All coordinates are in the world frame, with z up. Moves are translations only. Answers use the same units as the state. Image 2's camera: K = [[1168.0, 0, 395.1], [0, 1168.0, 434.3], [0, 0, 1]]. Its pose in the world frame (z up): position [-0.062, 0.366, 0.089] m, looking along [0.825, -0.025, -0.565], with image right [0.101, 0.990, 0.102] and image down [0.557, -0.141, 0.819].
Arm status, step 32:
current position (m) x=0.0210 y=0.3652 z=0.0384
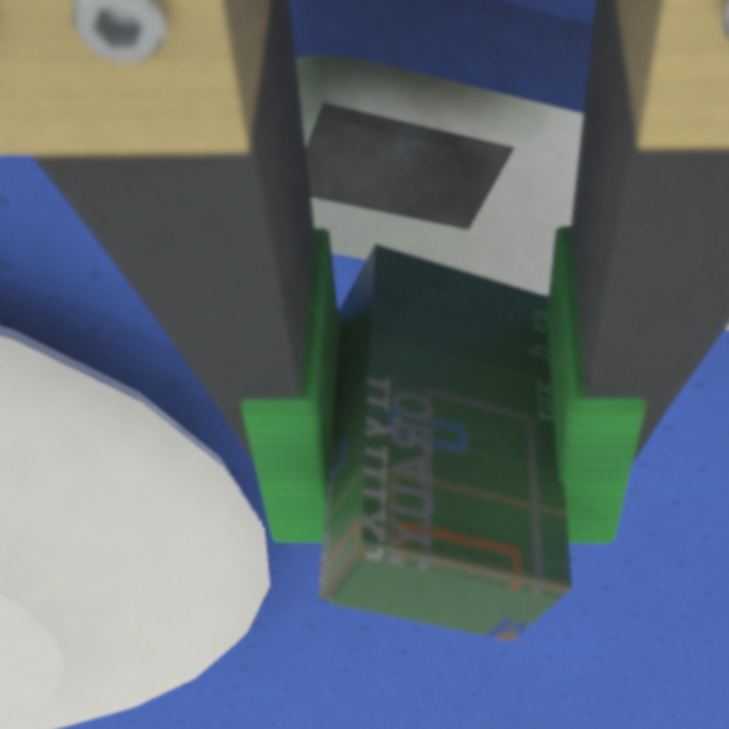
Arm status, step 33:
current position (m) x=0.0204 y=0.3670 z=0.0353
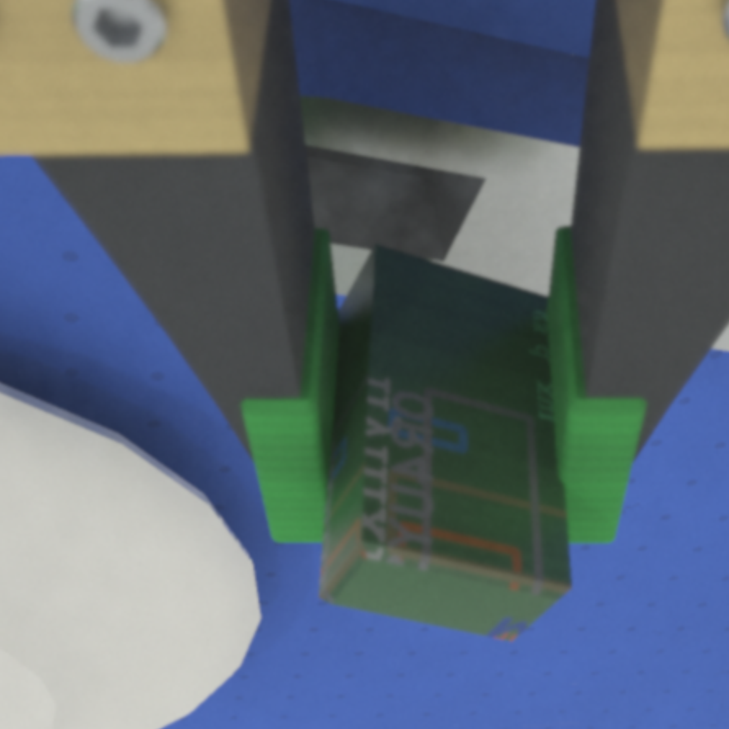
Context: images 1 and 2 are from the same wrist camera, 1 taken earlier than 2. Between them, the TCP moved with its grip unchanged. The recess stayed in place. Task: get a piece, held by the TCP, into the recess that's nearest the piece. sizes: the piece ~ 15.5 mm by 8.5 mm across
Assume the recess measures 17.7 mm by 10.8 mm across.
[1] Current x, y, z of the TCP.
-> x=0.0204 y=0.3670 z=0.0353
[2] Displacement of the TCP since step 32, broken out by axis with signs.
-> x=-0.0006 y=0.0018 z=-0.0031
